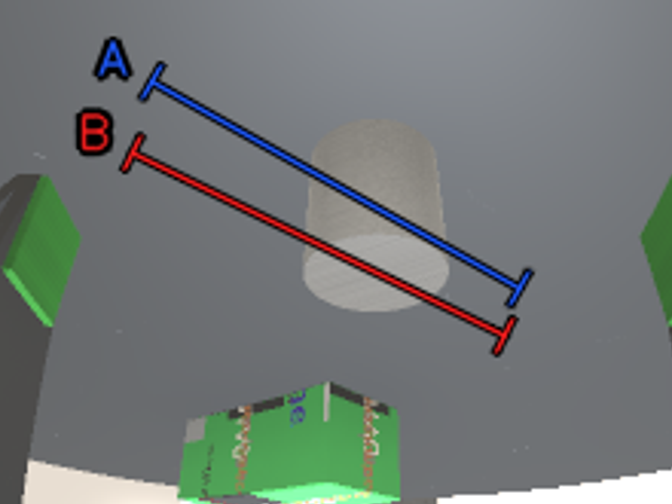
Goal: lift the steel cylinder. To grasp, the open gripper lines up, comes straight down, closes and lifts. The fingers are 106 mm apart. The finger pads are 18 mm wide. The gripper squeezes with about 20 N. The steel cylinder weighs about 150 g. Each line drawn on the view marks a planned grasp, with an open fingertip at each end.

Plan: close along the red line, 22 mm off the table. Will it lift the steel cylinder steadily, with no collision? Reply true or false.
true
